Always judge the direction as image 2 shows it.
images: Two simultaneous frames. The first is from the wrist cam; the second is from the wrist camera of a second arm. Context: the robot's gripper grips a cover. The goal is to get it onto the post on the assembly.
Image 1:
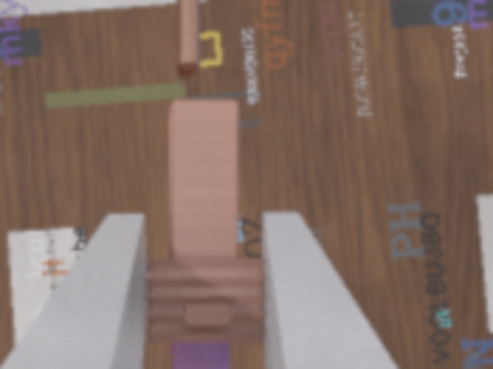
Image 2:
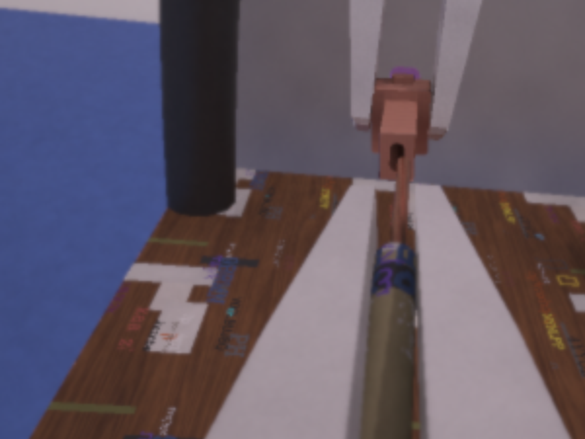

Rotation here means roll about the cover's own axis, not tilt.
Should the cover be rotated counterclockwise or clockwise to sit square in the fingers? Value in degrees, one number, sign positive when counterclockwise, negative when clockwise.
-5
